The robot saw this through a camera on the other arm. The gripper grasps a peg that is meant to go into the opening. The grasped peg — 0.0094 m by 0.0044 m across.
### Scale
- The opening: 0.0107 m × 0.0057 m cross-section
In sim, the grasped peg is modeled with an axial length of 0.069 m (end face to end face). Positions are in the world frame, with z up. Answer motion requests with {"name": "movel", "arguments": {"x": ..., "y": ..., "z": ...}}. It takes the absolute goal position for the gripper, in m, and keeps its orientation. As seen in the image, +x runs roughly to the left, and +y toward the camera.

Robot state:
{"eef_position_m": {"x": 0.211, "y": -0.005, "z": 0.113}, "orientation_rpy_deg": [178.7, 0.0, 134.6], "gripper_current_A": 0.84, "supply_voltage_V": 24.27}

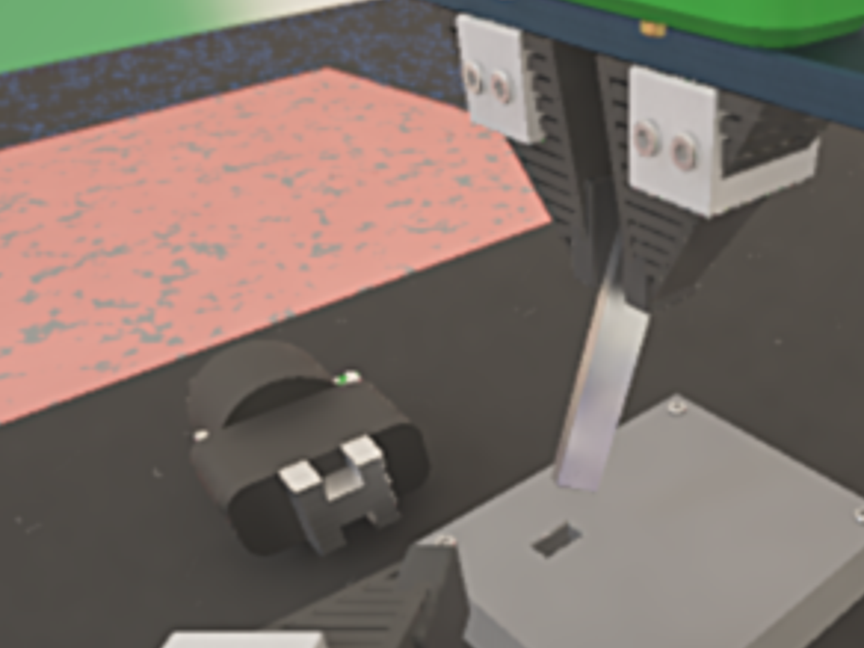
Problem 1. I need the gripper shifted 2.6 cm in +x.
{"name": "movel", "arguments": {"x": 0.237, "y": -0.005, "z": 0.113}}
